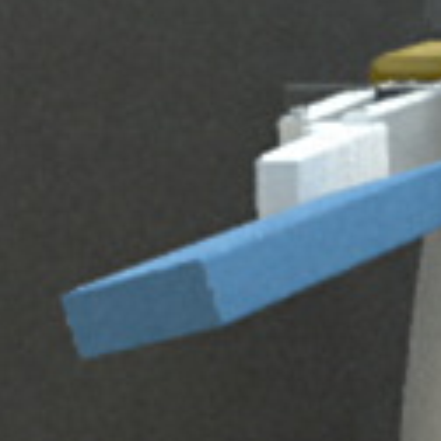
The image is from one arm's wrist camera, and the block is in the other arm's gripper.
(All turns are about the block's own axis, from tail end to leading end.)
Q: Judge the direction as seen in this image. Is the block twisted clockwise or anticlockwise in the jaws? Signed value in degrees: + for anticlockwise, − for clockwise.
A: 17
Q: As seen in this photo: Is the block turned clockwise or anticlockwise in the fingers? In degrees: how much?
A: 17 degrees anticlockwise
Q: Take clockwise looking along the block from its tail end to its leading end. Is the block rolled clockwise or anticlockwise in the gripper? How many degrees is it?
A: 17 degrees clockwise
